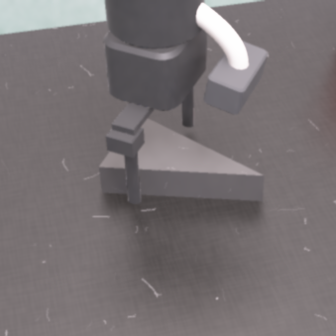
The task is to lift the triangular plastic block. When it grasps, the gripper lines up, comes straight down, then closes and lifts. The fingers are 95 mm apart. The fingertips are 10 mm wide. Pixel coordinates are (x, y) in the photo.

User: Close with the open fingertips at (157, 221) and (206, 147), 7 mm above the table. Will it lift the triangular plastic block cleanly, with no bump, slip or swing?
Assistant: Yes
